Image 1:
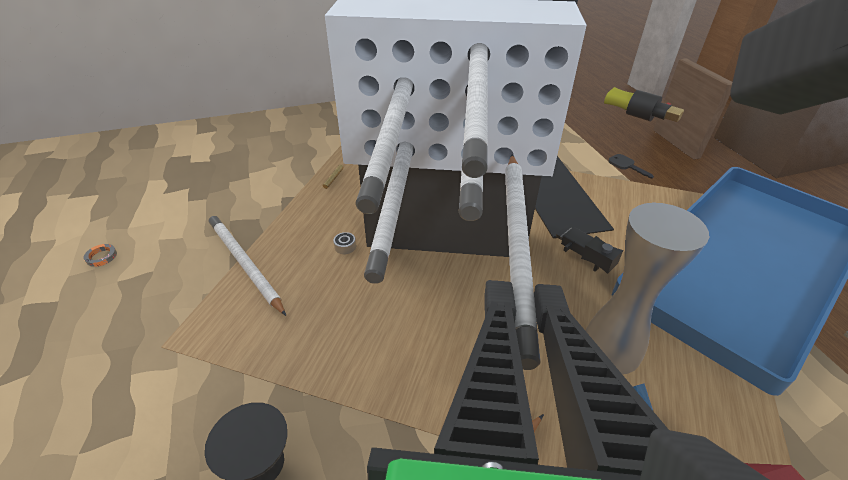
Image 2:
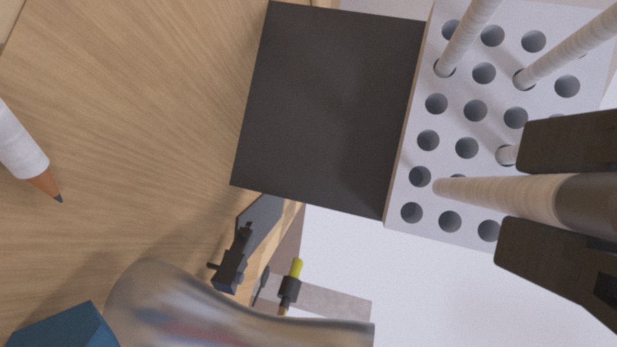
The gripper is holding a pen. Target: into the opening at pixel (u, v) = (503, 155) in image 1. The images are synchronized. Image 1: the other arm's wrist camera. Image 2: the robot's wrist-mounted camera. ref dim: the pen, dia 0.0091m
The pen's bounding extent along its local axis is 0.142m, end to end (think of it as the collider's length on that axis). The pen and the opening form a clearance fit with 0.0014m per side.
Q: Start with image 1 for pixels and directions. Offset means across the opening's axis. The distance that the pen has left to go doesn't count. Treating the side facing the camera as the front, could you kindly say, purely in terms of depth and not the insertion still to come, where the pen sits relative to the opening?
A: In front of it
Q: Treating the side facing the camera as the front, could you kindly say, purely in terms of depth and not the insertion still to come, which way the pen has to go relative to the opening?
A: Toward the back
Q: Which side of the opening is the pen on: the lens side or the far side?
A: the lens side
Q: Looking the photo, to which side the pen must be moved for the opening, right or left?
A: Left
